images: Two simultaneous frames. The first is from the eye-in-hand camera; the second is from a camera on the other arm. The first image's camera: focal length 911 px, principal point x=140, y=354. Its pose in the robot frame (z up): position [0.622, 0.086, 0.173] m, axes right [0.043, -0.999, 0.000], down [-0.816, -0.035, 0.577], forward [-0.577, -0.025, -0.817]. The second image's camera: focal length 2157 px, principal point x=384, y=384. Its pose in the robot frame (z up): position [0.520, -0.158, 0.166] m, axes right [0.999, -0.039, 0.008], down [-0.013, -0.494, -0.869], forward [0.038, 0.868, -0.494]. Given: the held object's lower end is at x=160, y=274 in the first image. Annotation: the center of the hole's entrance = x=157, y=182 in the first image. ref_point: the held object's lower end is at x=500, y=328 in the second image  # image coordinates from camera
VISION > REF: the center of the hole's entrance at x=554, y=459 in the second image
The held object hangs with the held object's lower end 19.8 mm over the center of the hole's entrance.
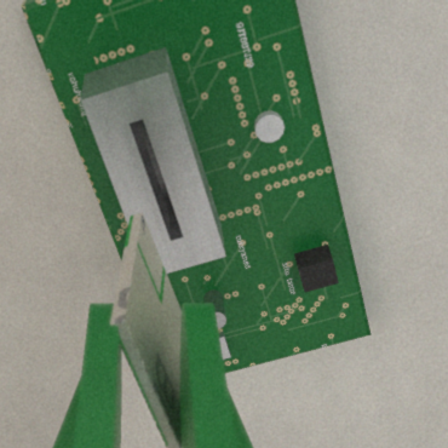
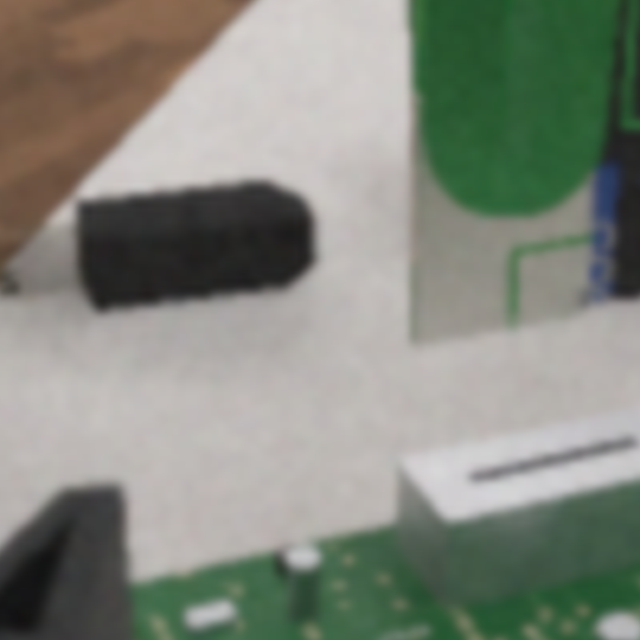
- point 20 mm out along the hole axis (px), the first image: x=159, y=233
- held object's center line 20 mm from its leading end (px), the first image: x=153, y=341
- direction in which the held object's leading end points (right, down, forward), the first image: [0.08, -0.58, 0.81]
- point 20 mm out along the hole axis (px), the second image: x=561, y=323
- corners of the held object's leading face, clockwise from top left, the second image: x=410, y=342, x=580, y=309, x=588, y=315, x=417, y=348
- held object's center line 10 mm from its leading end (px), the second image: x=501, y=254
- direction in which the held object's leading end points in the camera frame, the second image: [0.01, 0.90, 0.43]
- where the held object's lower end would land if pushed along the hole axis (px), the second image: x=495, y=463
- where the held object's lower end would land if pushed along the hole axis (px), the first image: x=158, y=221
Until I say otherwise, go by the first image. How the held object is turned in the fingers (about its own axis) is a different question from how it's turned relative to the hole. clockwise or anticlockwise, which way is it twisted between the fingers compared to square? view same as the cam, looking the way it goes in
anticlockwise
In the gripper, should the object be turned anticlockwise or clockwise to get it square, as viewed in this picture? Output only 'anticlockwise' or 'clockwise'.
clockwise
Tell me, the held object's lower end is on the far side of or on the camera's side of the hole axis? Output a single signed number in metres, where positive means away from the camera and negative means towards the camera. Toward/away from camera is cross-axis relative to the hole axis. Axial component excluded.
0.0078
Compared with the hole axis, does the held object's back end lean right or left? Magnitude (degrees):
4° left
